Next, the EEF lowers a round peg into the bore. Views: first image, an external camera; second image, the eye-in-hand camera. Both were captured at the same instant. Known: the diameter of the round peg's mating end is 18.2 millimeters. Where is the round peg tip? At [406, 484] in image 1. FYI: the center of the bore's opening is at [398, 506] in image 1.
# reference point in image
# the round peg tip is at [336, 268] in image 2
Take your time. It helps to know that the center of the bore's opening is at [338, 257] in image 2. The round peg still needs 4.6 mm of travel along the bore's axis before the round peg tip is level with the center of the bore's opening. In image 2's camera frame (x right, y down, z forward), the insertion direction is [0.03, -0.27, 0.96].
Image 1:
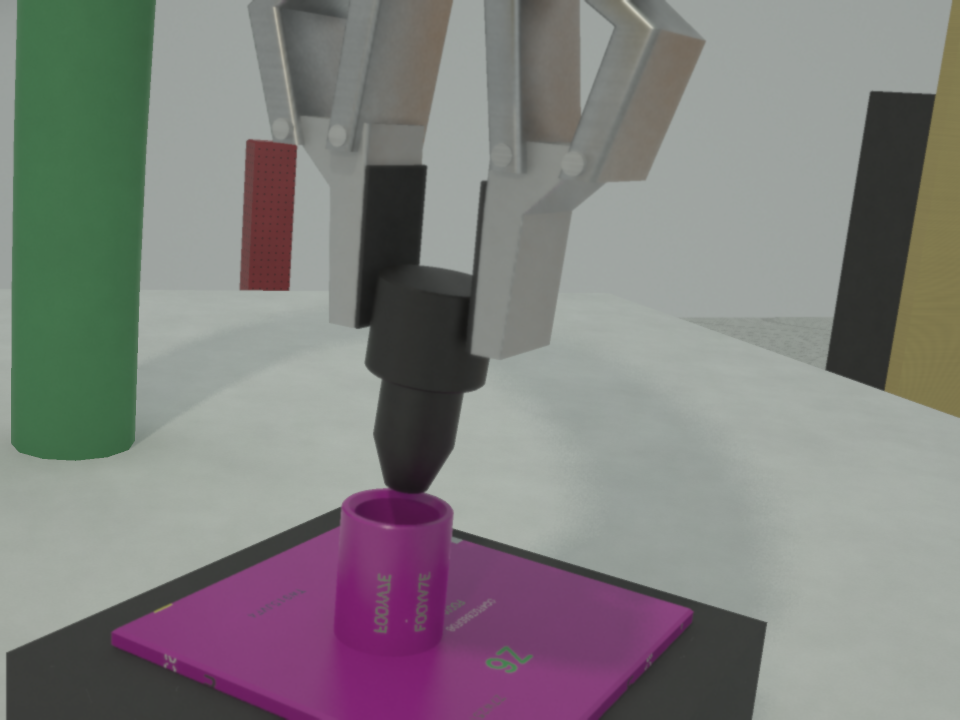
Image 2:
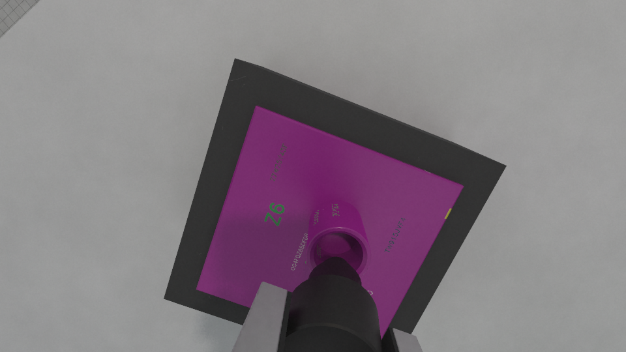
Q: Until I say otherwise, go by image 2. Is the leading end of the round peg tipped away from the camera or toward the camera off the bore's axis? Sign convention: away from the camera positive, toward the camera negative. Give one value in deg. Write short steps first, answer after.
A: If it were straight, the round peg would be seen about 32° from end-on
It's seen about 30° from end-on
Its rear end leans 32 - 30 = 2° toward the camera, so its leading end points away from the camera
Final answer: 2
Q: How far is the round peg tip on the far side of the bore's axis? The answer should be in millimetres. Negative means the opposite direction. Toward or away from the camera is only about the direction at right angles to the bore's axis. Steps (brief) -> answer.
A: Image 2: leading end at [336, 268], bore at [338, 257]
Image 1: leading end at [406, 484], bore at [398, 506]
Let g be the gap along the axis, d the offset away from image 2's camera, and s the offset to the right in image 2
s ≈ -1.2 mm
In image 2 it looks 4.0 mm out along the axis: 0.5 g + 0.87 d + 0.01 s = 4.0
In image 1 it looks 5.0 mm out along the axis: 0.94 g + 0.35 d + 0.04 s = 5.0
Solving: g = 4.6 mm, d = 1.9 mm
Final answer: 1.9
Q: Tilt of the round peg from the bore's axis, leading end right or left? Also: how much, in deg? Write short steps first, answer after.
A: Leading end at [336, 268]
30 mm back along its center line: [330, 323]
If it were straight, that would be at [340, 327]
The difference has a component of 9.3 px left
At about 3.59 px/mm, that's 9.3 / 3.59 = 2.6 mm
Its rear end leans asin(2.6 / 30) = 5° that way, so its leading end points right
Final answer: right, 5°
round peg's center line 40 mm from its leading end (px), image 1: [435, 312]
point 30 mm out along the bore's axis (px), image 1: [408, 376]
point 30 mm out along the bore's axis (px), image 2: [343, 310]
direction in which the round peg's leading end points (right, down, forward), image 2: [0.12, -0.23, 0.97]
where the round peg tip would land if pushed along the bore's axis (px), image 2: [335, 262]
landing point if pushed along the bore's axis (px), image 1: [404, 504]
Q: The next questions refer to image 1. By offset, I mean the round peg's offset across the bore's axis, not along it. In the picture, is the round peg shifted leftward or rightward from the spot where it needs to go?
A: It's shifted rightward.
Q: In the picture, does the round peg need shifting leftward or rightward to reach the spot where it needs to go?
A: It needs shifting leftward.
